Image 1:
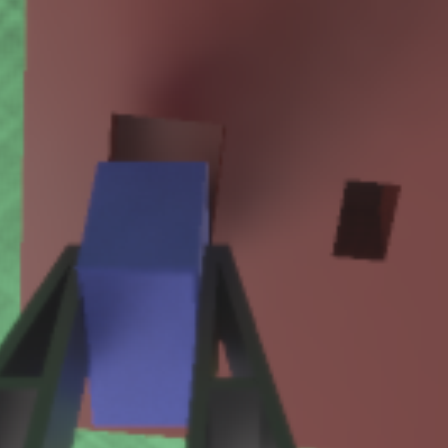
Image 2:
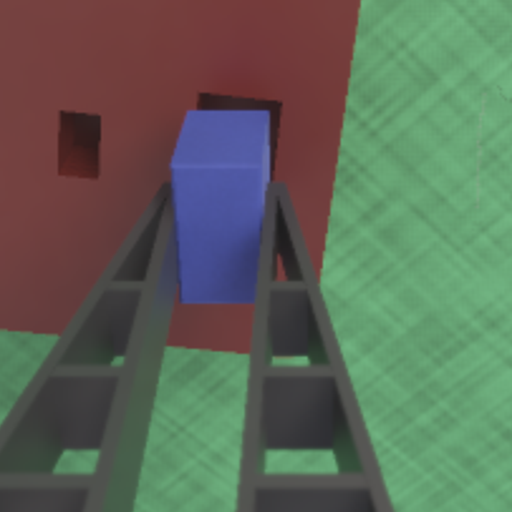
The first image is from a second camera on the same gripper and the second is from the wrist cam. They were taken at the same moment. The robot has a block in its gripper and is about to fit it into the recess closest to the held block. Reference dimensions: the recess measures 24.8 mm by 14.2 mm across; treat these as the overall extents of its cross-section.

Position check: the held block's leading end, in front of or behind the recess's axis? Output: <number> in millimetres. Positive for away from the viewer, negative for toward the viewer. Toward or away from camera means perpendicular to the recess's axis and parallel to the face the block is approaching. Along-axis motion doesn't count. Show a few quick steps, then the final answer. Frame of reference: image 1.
Image 1: leading end at (157, 237), recess at (161, 200)
Image 2: leading end at (231, 174), recess at (233, 162)
Let g be the gap along the axis, d the offset away from image 1's camera, and s the offset to the right in image 1
s ≈ 0.1 mm
In image 1 it looks 4.6 mm out along the axis: 0.58 g + 0.81 d = 4.6
In image 2 it looks 2.0 mm out along the axis: 0.44 g - 0.9 d + 0.04 s = 2.0
Solving: g = 6.6 mm, d = 1.0 mm
=> 1.0
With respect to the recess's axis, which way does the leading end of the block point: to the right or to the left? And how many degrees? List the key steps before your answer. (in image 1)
Leading end at (157, 237)
20 mm back along its center line: (144, 345)
If it were straight, that would be at (143, 344)
The difference has a component of 0.6 px to the right
At about 8.93 px/mm, that's 0.6 / 8.93 = 0.1 mm
Its back end leans asin(0.1 / 20) = 0° that way
=> 0°
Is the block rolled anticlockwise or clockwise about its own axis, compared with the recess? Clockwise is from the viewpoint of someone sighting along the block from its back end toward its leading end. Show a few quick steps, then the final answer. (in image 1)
Across its leading end, its midline runs from (109, 237) to (205, 237)
Matched to the recess, that would run from (109, 232) to (204, 242)
So it's rolled about 7° anticlockwise
=> Anticlockwise
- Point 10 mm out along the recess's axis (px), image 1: (155, 247)
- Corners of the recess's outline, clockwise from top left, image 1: (111, 113), (226, 125), (207, 281), (101, 270)
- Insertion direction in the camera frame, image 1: [0.00, -0.55, 0.83]
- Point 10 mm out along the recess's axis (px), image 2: (229, 189)
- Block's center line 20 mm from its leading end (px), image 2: (219, 233)
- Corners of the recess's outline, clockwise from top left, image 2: (198, 92), (282, 101), (267, 228), (187, 220)
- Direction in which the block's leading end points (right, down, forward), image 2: [0.00, -0.39, 0.92]
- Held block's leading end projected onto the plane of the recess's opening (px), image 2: (234, 157)
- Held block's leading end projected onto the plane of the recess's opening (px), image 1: (161, 207)
